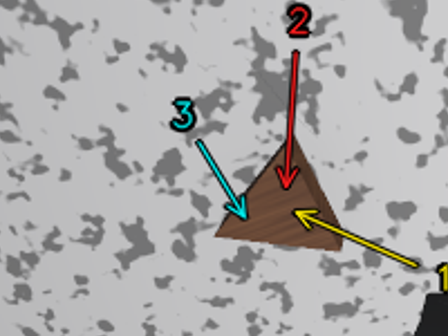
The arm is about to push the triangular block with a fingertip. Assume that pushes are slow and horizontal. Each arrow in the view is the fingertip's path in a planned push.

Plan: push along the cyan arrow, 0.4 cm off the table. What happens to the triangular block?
It slides, and turns counterclockwise by about 35° (seen from above).
